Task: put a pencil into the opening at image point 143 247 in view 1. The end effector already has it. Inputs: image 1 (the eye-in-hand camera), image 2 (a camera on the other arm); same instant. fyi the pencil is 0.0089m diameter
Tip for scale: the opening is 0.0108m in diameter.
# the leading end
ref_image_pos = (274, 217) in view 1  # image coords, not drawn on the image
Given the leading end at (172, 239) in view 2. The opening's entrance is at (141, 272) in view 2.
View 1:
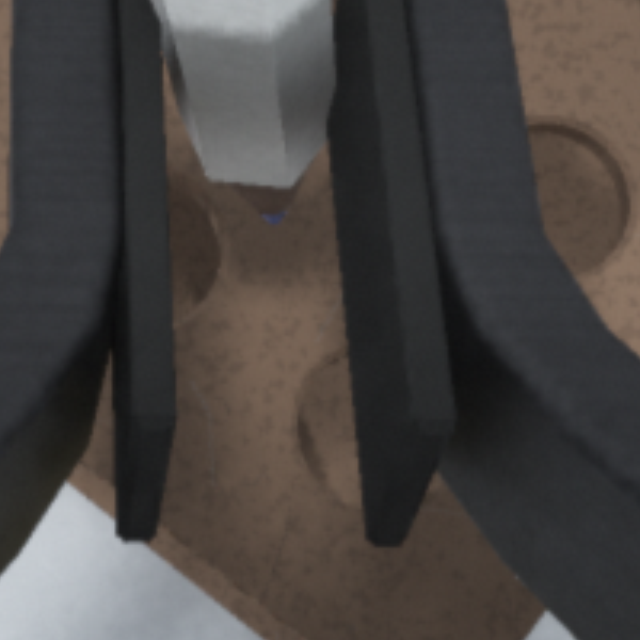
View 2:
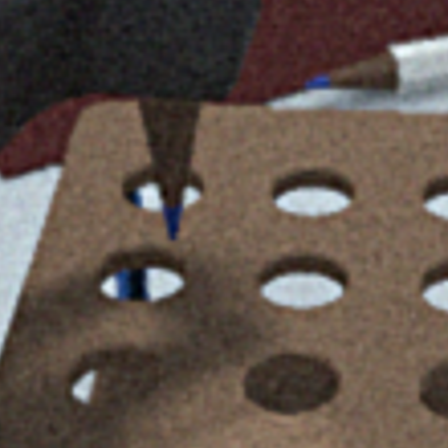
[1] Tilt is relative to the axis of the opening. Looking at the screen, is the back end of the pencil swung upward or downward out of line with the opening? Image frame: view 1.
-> upward
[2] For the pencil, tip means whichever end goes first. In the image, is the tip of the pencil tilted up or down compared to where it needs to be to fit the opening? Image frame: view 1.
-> down
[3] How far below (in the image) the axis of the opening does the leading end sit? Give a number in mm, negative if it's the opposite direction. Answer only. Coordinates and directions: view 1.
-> -0.3
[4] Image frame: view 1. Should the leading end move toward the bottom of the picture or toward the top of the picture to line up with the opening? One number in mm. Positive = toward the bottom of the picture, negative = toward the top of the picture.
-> 0.3
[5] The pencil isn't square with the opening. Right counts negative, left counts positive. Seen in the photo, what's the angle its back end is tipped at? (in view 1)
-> 8°
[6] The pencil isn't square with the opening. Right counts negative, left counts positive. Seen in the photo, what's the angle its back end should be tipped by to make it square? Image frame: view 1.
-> -8°
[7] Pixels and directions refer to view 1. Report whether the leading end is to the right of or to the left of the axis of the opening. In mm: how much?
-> Right, 8.1 mm
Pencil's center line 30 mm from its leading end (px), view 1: (244, 35)
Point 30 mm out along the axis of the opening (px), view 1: (160, 151)
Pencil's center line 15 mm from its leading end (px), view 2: (170, 112)
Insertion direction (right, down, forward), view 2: [0.00, 0.74, 0.68]
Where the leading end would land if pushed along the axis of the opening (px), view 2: (177, 303)
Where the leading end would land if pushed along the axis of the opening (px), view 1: (262, 242)
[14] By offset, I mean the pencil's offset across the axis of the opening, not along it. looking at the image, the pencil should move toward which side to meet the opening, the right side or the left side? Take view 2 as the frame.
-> the left side
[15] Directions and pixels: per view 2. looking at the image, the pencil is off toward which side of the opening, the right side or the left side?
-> the right side
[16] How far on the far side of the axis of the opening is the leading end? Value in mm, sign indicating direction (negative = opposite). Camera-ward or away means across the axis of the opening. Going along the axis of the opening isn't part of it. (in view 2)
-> -7.0
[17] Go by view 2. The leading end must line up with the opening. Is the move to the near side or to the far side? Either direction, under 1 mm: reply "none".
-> Far side
